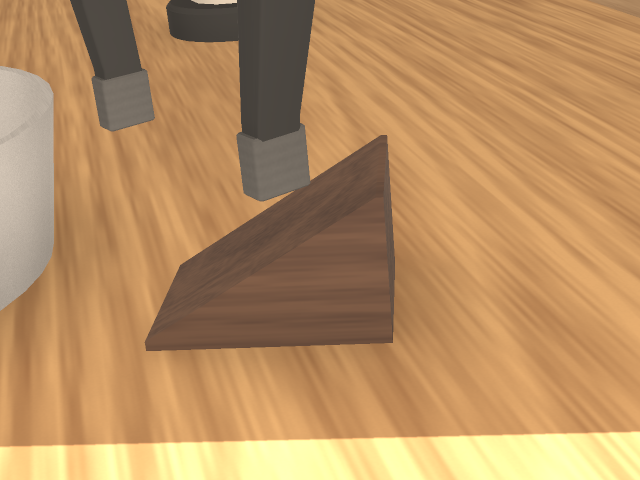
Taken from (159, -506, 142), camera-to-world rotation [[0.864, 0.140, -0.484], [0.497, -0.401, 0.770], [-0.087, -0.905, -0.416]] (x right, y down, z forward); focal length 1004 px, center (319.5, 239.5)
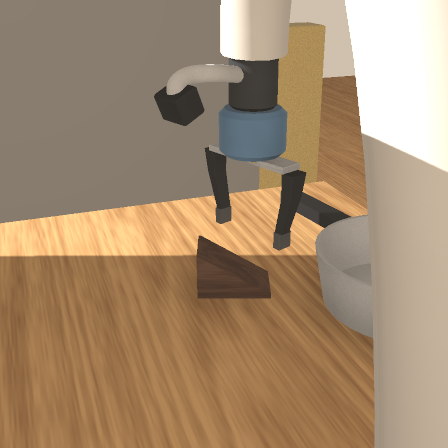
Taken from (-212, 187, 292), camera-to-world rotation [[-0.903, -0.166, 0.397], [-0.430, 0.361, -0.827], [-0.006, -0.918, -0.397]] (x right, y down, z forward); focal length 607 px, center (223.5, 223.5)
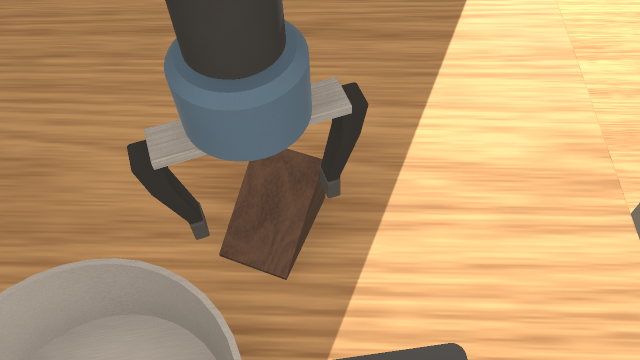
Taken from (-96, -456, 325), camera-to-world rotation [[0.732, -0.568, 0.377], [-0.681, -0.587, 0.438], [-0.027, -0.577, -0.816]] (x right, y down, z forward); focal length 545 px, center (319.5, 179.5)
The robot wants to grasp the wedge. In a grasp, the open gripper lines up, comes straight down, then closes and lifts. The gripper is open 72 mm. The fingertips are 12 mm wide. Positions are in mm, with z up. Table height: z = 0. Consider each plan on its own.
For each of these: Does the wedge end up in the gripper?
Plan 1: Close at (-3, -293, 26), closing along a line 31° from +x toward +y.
No
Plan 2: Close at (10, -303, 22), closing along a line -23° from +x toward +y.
No
